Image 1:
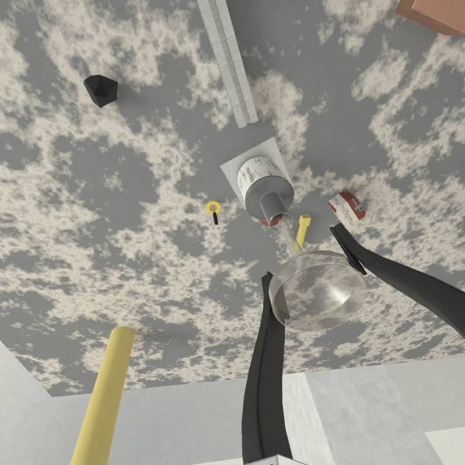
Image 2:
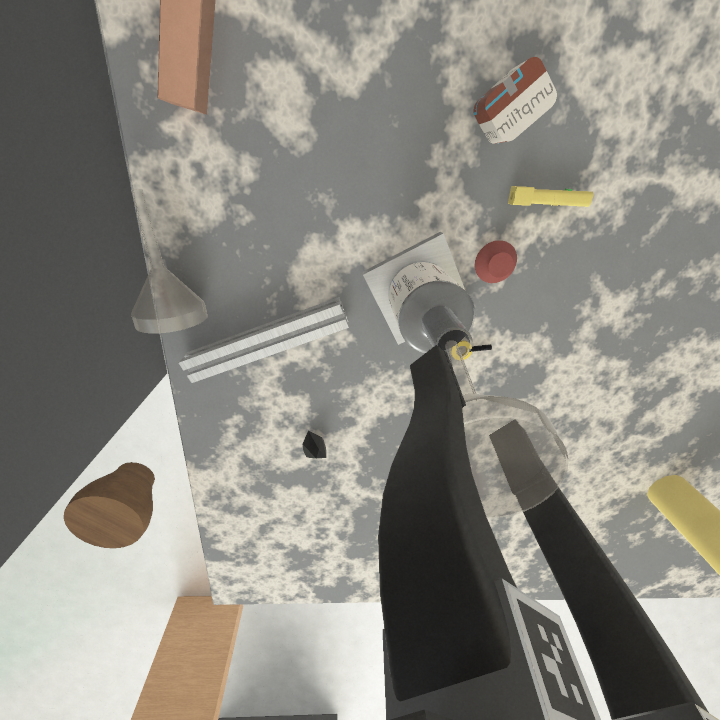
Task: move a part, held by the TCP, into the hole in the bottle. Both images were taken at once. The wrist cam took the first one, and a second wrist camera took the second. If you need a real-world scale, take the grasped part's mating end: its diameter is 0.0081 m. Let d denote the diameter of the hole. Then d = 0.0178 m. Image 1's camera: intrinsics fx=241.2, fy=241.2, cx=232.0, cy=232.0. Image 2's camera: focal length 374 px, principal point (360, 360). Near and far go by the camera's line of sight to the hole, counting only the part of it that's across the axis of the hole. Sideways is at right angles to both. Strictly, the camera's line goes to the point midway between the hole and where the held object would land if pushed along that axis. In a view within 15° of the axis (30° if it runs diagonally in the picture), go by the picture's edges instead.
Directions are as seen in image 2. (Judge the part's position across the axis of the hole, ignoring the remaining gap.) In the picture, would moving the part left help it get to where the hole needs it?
No
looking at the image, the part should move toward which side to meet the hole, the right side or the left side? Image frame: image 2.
the right side
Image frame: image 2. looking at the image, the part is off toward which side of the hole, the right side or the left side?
the left side
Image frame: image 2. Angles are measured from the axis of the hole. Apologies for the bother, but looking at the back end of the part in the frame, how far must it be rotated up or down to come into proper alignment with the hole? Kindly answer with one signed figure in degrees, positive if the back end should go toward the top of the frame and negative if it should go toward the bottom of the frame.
+4°
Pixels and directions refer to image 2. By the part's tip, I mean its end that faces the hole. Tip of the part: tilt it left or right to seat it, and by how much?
Left by 6°
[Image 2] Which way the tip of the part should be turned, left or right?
It should be turned to the left.
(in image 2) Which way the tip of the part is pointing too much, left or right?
It points too much to the right.
